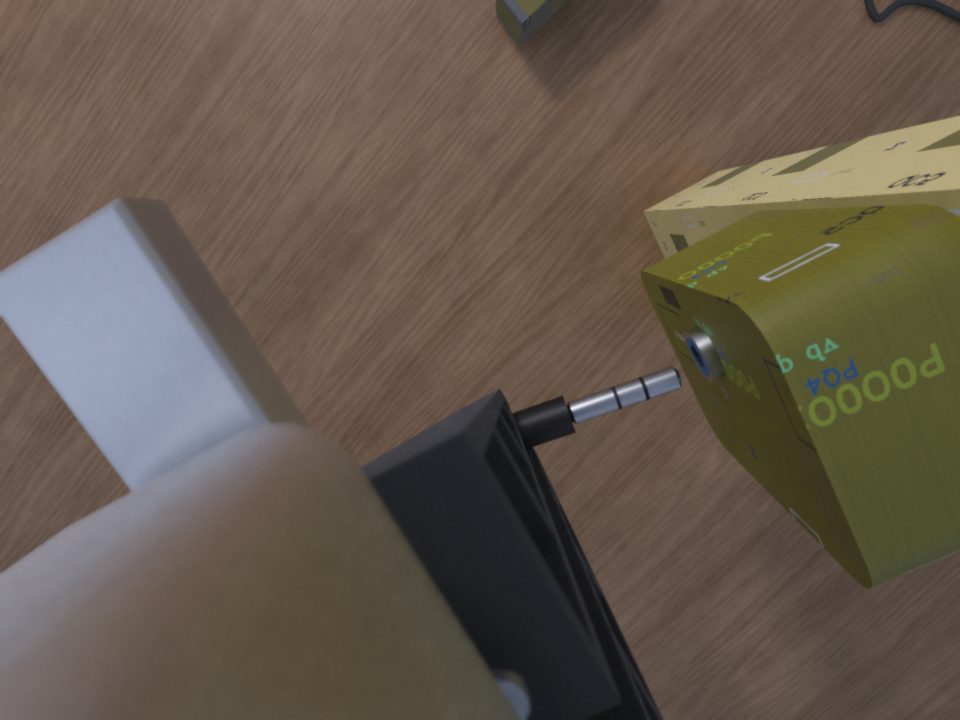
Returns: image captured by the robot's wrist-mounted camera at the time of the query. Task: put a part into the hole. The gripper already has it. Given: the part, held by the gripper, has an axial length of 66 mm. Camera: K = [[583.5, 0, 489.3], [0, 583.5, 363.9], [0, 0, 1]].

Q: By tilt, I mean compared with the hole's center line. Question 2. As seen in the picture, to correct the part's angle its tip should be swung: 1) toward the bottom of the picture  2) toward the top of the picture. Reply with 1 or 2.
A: 2

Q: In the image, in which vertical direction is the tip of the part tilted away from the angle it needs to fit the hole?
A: Down

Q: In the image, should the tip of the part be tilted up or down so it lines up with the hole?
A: up

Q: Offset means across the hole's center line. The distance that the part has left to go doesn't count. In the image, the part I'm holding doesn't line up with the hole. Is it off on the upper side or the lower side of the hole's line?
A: lower

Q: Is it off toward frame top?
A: No
